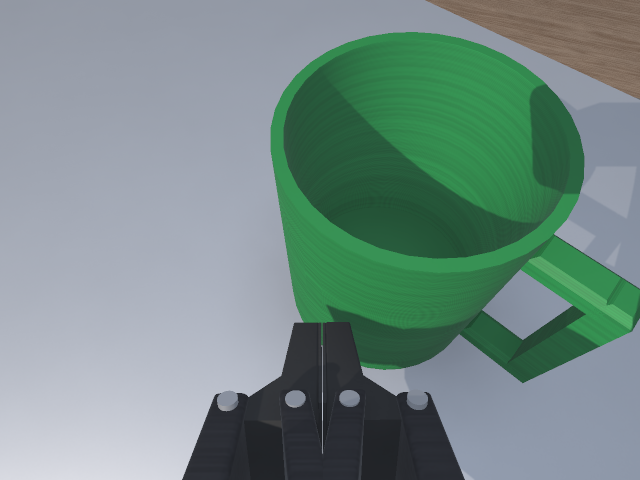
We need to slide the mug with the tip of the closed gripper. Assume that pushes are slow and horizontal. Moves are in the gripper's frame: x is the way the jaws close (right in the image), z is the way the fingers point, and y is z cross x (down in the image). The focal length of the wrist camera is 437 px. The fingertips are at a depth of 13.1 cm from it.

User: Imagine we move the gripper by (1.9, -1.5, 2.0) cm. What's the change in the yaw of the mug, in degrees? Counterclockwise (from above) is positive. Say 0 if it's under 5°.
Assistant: 0

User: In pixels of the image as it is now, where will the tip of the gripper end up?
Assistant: (378, 273)

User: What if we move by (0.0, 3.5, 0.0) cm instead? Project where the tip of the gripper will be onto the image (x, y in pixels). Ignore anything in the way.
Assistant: (322, 431)

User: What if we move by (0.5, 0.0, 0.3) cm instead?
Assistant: (338, 343)

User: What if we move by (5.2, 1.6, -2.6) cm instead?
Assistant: (519, 461)

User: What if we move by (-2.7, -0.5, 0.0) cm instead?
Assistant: (229, 336)
